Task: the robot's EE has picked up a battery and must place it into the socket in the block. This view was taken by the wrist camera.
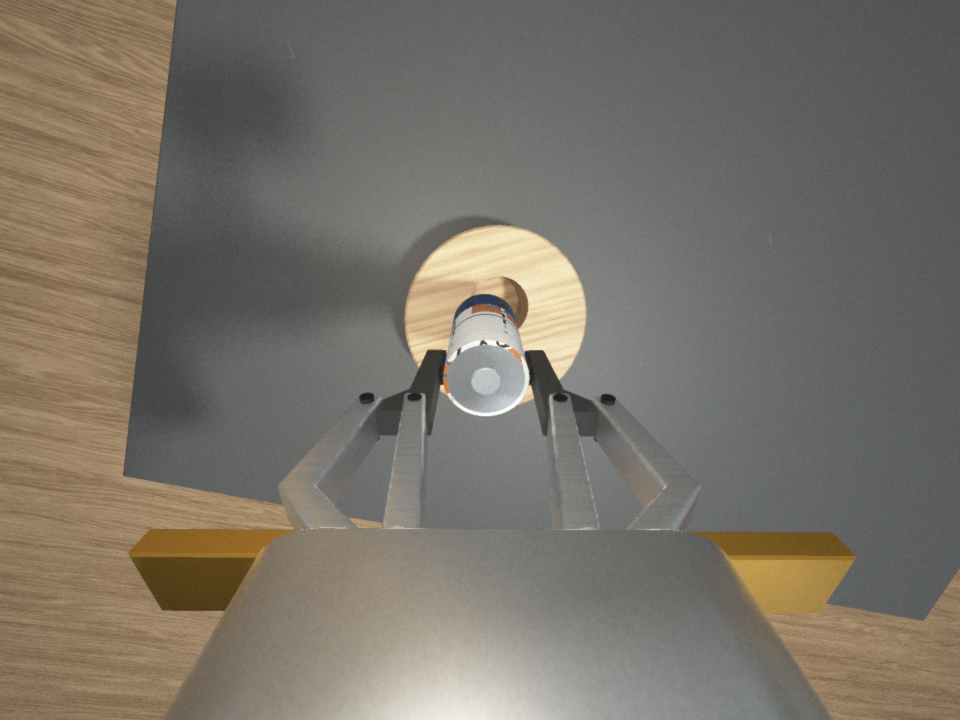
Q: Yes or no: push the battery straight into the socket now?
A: No. Tilt the battery's rear end 7° to the right and 11° toward the top of the picture, pivoting on its tip. Move the battery 11 mm to the right and 7 mm toward the top of the picture. Then push it straight in.
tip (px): (484, 324)
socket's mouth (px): (498, 307)
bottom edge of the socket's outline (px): (498, 337)
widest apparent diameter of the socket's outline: 61 px
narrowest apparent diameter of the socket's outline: 59 px
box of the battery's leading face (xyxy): [453, 293, 515, 352]
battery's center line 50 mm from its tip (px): (485, 367)
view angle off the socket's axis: 12°
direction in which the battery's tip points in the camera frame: [0.00, -0.44, 0.90]
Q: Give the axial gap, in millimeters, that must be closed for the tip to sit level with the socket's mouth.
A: Hard to tell from nearly end-on: roughly 7 to 30 mm. A look from the side would help.
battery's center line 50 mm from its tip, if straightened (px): (500, 343)
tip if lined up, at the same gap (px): (504, 311)
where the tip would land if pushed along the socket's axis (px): (480, 319)
